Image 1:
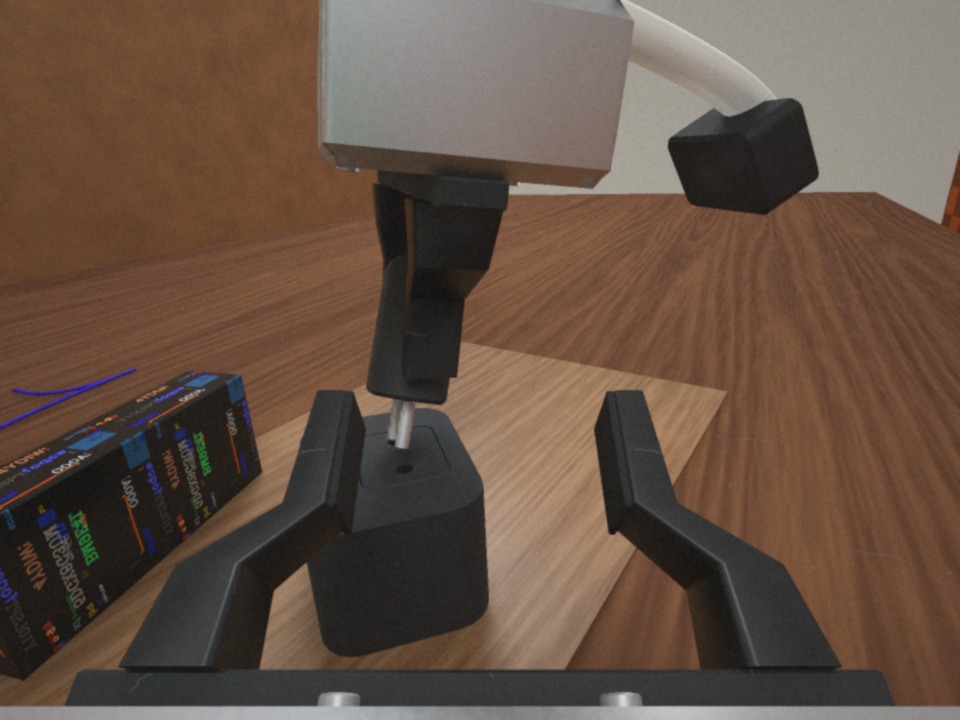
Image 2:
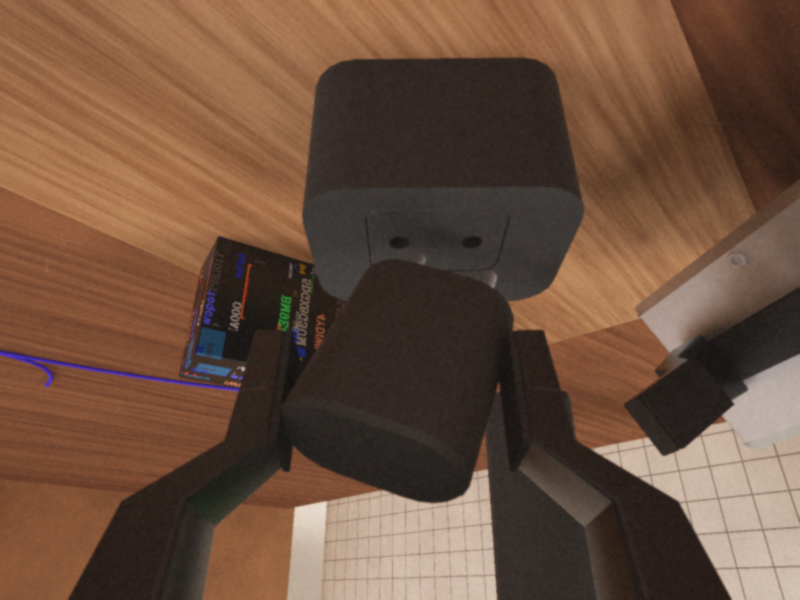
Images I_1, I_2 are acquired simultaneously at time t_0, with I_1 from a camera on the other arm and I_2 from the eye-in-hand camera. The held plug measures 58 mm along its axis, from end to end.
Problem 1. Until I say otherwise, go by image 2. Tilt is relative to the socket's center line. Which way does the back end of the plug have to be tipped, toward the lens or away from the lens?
Away from the lens
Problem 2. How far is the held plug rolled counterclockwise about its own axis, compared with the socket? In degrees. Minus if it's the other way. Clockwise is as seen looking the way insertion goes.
-1
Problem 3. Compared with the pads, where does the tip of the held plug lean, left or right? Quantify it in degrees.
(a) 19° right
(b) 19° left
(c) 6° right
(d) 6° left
a
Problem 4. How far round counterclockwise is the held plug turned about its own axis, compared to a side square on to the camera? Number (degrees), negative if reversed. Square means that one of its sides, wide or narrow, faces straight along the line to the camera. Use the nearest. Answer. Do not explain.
11
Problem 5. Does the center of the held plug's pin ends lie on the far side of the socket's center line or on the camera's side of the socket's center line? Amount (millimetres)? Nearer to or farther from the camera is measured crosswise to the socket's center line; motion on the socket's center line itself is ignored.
Far side, 1.5 mm
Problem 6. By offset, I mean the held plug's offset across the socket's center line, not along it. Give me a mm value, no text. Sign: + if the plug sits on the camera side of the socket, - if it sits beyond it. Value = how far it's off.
-1.5
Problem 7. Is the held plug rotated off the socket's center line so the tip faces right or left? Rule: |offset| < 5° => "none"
Right
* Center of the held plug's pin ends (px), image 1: (396, 444)
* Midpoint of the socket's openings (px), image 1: (400, 454)
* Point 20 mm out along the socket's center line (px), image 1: (394, 401)
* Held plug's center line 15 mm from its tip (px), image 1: (404, 398)
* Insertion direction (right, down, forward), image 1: [0.04, 0.93, 0.36]
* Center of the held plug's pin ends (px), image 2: (452, 265)
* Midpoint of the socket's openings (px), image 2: (435, 242)
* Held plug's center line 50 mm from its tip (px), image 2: (384, 420)
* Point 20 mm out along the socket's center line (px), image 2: (438, 310)
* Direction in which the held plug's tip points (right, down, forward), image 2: [0.33, -0.65, 0.69]
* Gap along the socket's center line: 6.5 mm
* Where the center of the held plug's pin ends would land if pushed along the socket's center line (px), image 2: (451, 245)
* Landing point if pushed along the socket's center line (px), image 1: (398, 461)
